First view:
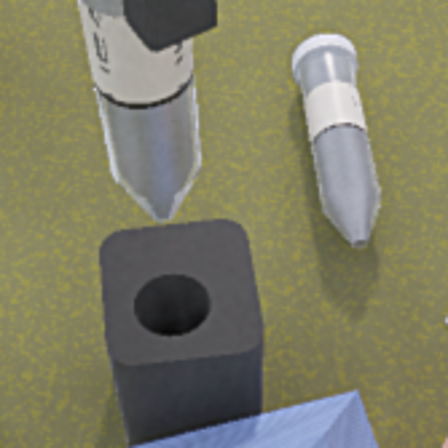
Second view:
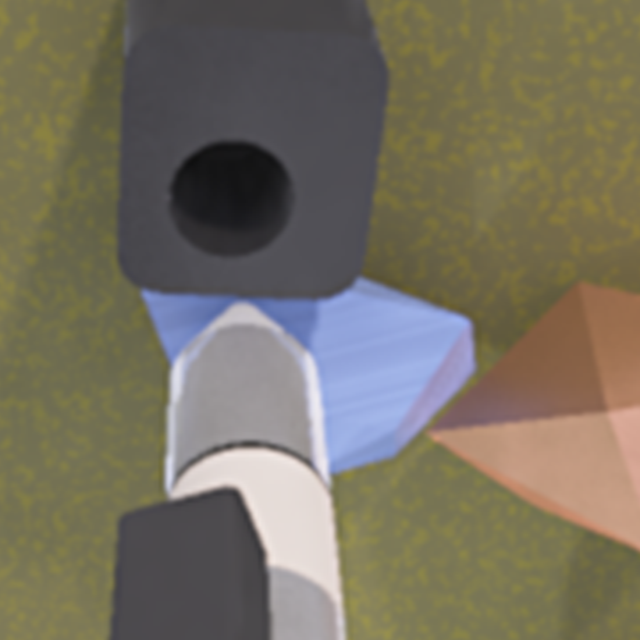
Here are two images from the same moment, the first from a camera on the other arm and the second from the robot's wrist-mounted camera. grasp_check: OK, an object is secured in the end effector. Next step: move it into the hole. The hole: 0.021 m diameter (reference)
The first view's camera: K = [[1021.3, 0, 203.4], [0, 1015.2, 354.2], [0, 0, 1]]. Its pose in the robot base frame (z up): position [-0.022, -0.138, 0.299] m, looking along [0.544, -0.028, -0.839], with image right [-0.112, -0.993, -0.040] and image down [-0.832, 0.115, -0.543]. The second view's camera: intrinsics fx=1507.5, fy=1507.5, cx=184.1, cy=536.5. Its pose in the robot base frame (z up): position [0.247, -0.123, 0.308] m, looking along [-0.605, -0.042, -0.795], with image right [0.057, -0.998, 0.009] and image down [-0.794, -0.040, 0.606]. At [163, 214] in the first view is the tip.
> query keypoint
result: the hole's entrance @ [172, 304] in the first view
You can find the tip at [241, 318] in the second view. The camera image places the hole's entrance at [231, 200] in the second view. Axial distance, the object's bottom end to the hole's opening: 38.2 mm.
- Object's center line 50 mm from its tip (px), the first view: [140, 53]
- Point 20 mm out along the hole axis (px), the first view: [167, 258]
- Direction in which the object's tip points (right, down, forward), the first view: [0.06, 0.52, 0.86]
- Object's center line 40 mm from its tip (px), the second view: [247, 483]
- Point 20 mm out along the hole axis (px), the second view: [235, 255]
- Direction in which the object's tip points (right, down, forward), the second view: [0.01, -0.63, 0.78]
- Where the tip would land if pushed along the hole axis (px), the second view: [232, 205]
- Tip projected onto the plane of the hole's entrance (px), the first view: [173, 307]

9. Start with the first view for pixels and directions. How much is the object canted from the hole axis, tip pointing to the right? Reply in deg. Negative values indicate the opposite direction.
1
